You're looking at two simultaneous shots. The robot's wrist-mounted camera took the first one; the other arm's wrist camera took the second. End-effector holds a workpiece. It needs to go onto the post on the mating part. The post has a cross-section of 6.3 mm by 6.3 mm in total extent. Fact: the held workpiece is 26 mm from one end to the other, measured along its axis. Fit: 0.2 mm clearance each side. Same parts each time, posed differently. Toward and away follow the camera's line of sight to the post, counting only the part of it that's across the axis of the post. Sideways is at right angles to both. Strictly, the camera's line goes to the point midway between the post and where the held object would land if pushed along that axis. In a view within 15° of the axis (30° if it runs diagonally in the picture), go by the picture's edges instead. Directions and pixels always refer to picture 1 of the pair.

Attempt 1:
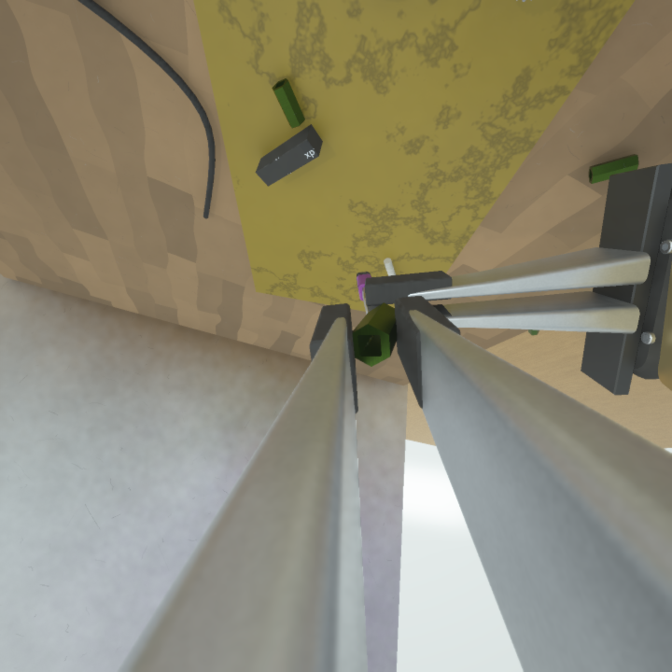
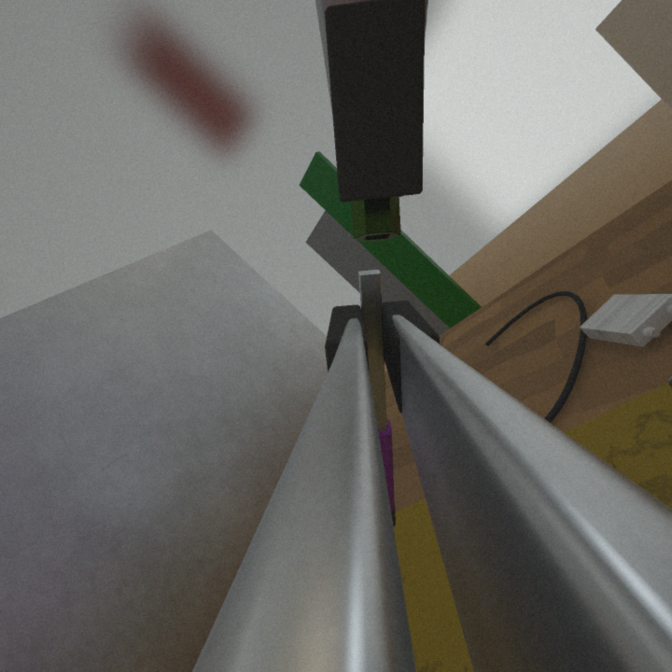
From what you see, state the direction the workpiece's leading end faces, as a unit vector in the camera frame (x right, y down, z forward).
[0.31, -0.33, 0.89]

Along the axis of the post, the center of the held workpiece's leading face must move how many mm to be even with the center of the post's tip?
10 mm

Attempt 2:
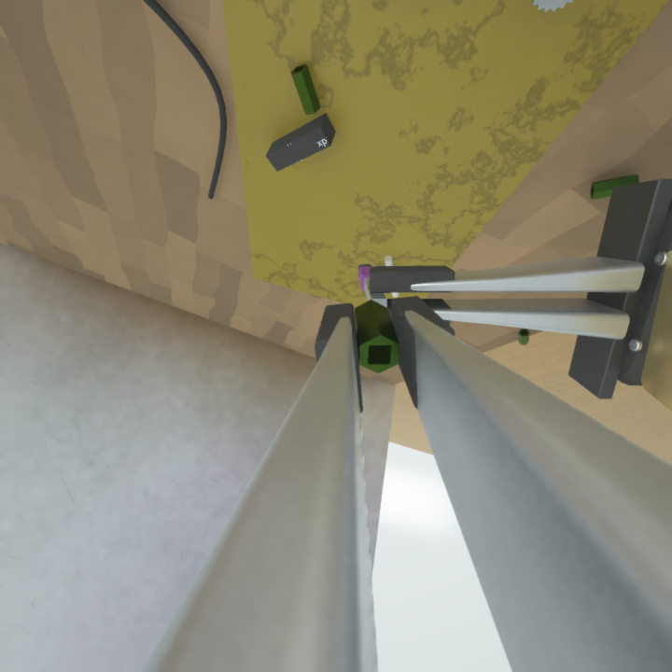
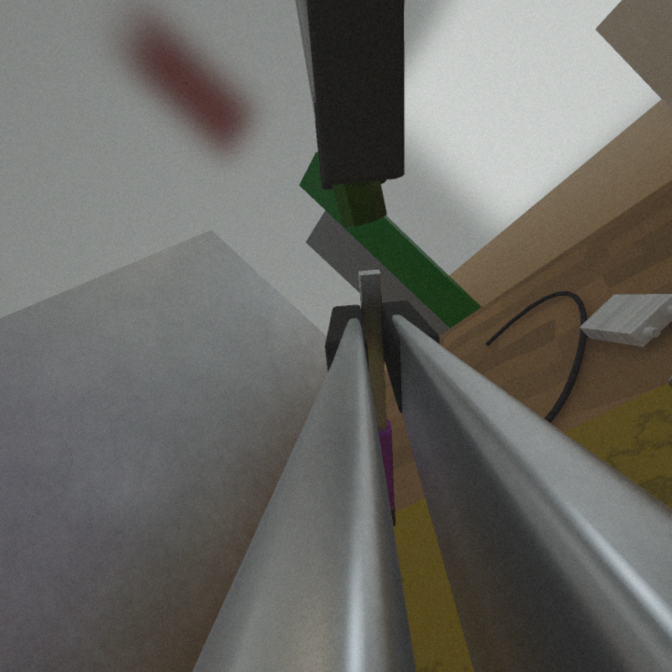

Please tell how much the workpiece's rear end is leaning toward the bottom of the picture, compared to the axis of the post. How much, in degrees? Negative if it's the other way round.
11

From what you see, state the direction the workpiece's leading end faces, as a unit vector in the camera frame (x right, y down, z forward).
[-0.01, -0.50, 0.87]

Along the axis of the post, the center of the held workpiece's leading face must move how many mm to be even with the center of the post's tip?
14 mm

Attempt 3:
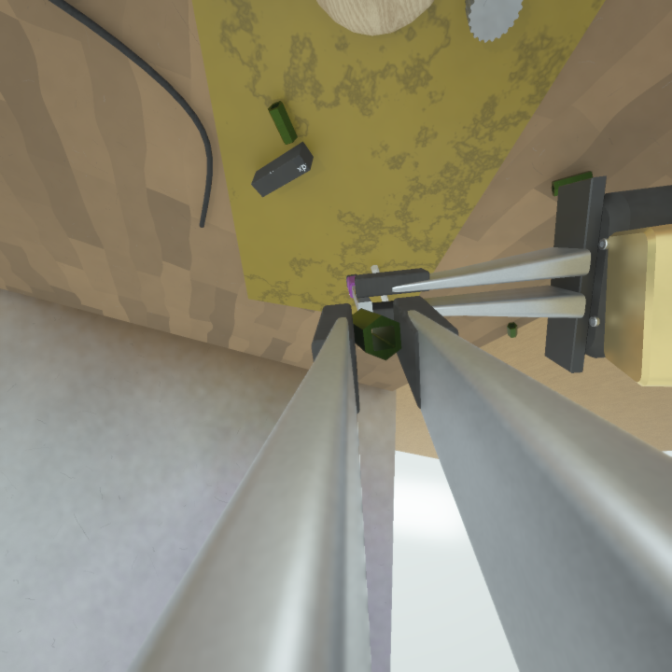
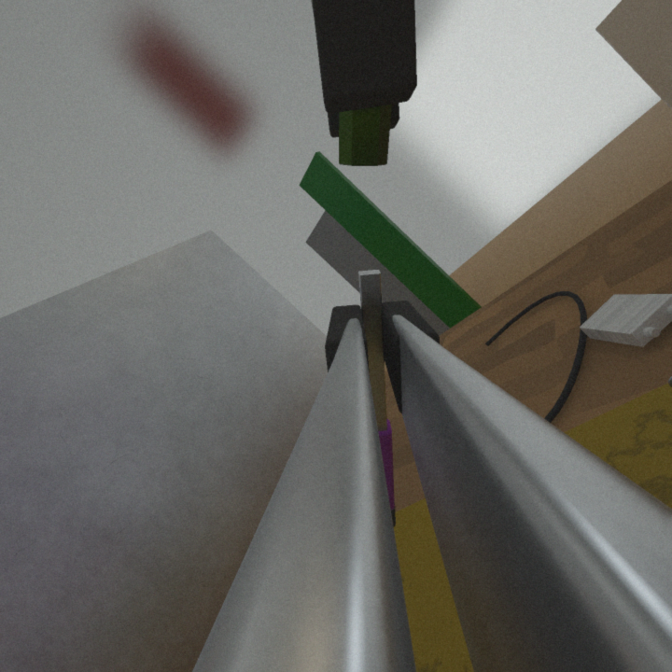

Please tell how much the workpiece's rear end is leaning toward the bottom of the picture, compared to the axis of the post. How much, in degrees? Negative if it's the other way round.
-7

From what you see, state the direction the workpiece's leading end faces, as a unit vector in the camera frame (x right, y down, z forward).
[-0.15, -0.17, 0.97]

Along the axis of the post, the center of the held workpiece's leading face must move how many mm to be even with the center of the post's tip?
29 mm

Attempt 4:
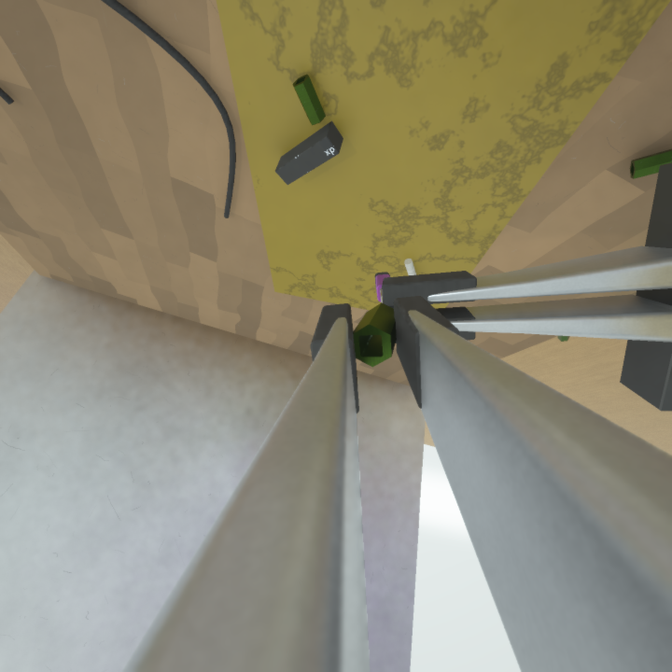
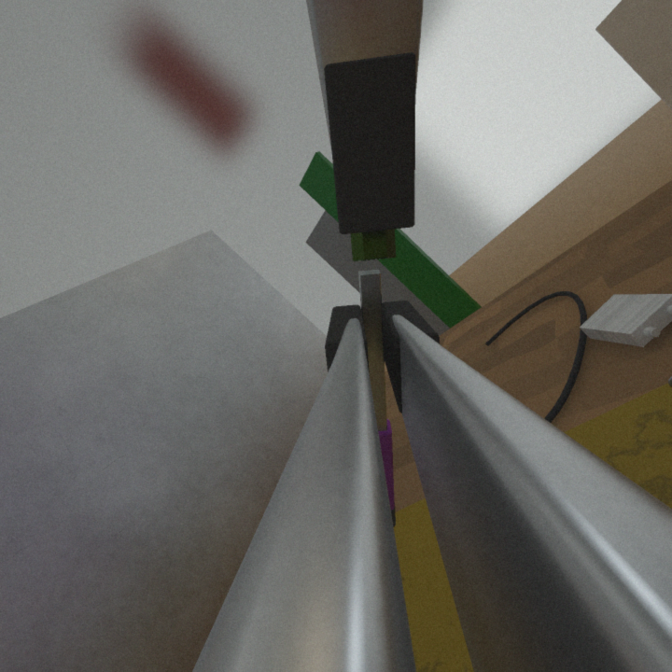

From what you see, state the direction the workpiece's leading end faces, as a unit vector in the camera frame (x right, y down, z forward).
[0.27, -0.34, 0.90]

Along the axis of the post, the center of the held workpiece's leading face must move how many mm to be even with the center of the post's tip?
3 mm

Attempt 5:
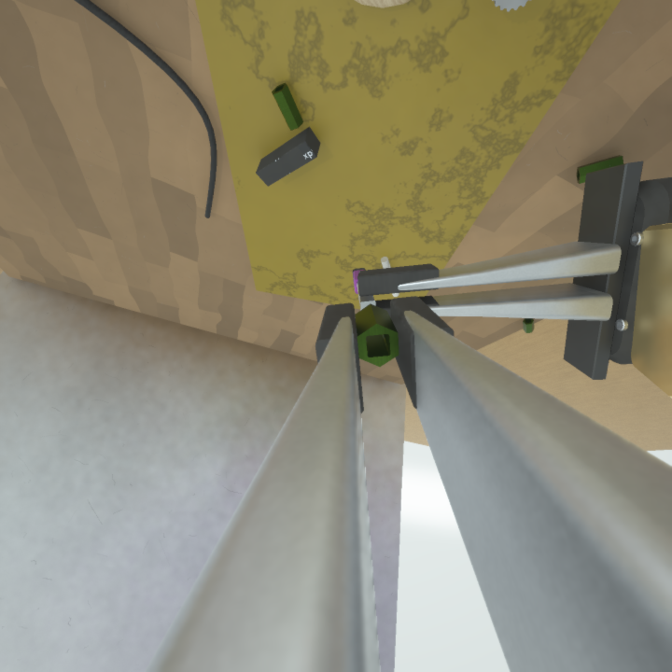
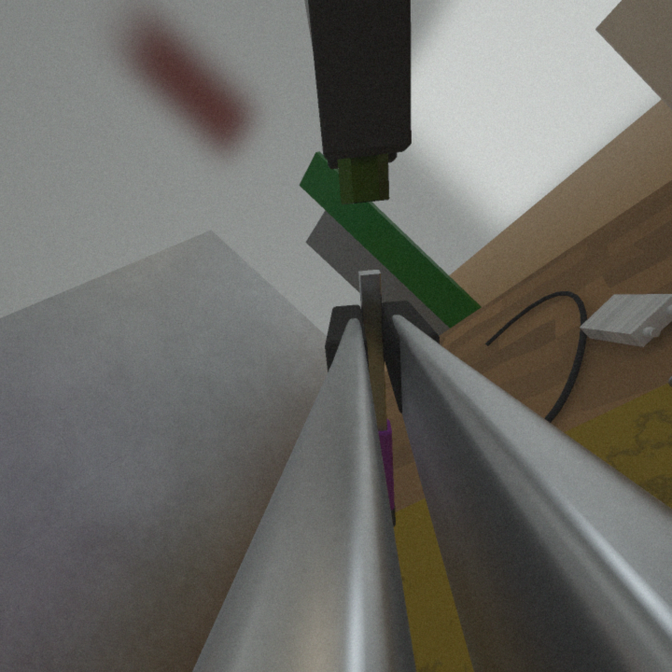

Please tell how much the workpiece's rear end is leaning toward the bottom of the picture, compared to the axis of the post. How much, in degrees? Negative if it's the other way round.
0

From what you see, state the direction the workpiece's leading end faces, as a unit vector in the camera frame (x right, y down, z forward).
[0.04, -0.32, 0.95]

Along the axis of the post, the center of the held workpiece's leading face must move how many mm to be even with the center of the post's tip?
20 mm

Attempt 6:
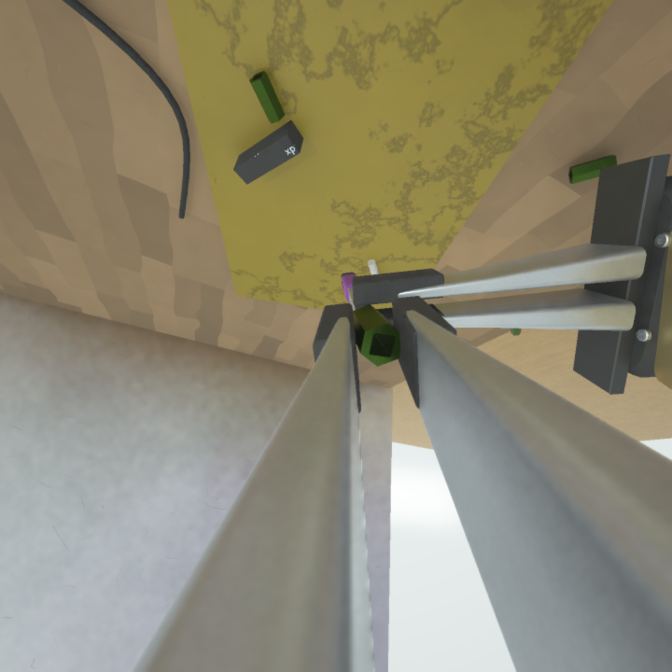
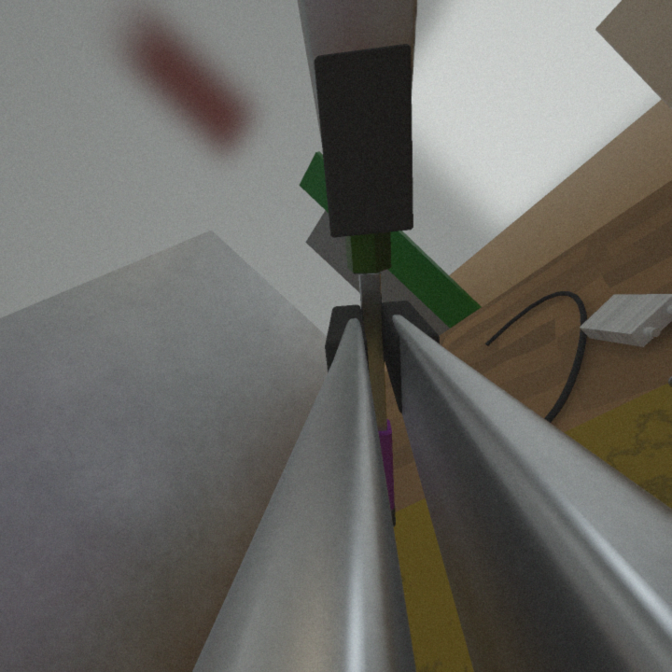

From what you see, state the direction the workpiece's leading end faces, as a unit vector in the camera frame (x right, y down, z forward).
[-0.09, -0.31, 0.95]

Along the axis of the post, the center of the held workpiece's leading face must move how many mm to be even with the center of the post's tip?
1 mm
